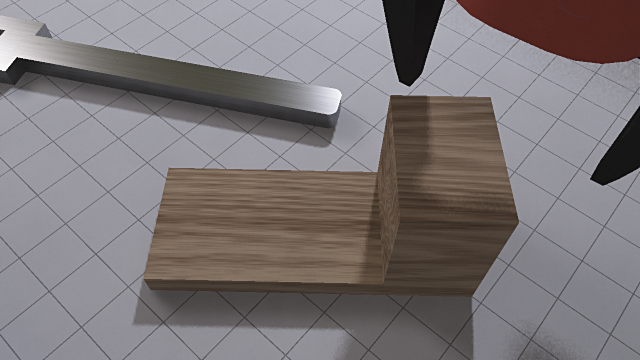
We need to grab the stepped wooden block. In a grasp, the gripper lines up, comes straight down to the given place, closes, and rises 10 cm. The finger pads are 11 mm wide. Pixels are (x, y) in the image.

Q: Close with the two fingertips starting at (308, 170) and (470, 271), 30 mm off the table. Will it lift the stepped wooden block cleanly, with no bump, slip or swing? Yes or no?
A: No
